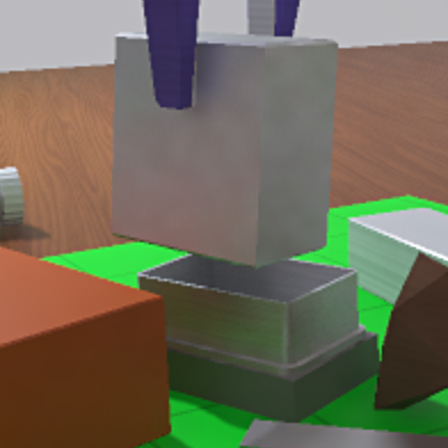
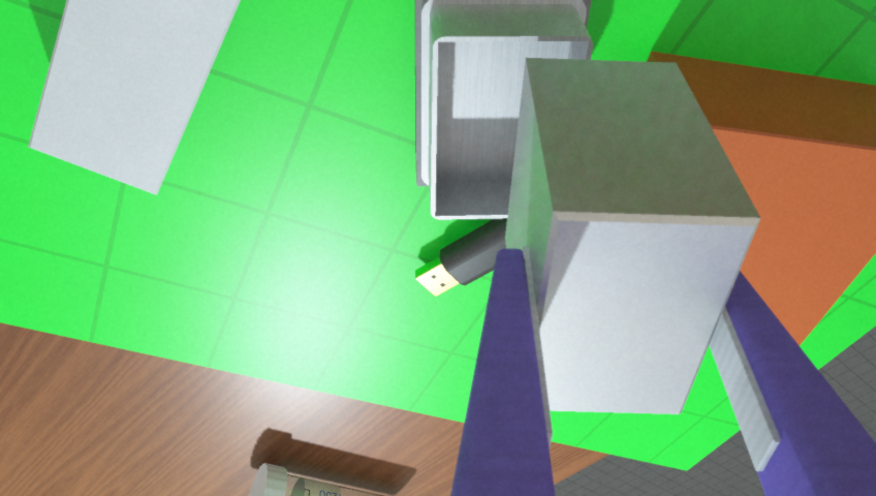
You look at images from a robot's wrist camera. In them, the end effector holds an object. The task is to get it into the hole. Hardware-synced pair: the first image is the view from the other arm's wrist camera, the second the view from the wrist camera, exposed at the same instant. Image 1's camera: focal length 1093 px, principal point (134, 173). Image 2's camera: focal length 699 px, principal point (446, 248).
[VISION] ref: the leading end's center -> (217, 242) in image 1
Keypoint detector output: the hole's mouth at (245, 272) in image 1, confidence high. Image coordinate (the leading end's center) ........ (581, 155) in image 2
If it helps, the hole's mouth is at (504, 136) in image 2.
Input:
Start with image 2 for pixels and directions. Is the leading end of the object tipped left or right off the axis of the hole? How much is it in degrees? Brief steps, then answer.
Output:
Leading end at (581, 155)
50 mm back along its center line: (619, 303)
If it were straight, that would be at (635, 312)
The difference has a component of 13.4 px left
At about 5.52 px/mm, that's 13.4 / 5.52 = 2.4 mm
Its back end leans asin(2.4 / 50) = 3° that way, so its leading end points right
Final answer: Right, 3 degrees
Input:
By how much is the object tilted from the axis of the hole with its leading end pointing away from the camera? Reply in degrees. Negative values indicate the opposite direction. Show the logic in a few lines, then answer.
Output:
Leading end at (581, 155)
50 mm back along its center line: (619, 303)
If it were straight, that would be at (635, 312)
The difference has a component of 12.1 px toward the camera
At about 3.44 px/mm, that's 12.1 / 3.44 = 3.5 mm
Its back end leans asin(3.5 / 50) = 4° that way, so its leading end points away from the camera
Final answer: 4
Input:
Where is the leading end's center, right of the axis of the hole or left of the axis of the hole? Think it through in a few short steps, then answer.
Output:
Leading end at (581, 155), hole at (504, 136)
Gap along the axis ≈ 13.2 mm
Pushed straight in, it lands at (571, 125)
Its miss has a component of 67.4 px right
Scale that way ≈ 4.0 px/mm
Offset = 67.4 / 4.0 = 16.8 mm
Final answer: Right
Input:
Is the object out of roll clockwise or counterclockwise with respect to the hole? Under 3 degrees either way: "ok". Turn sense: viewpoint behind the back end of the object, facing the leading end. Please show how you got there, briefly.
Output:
Across its leading end, its midline runs from (518, 153) to (645, 158)
Matched to the hole, that would run from (518, 154) to (645, 157)
So it's rolled about 1° clockwise
Final answer: ok
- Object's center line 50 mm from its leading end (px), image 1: (224, 60)
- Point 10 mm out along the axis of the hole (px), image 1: (244, 238)
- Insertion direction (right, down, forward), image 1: [0.06, 0.98, 0.19]
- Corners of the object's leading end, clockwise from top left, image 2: (529, 59), (669, 64), (625, 235), (509, 231)
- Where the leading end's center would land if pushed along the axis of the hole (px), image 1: (219, 288)
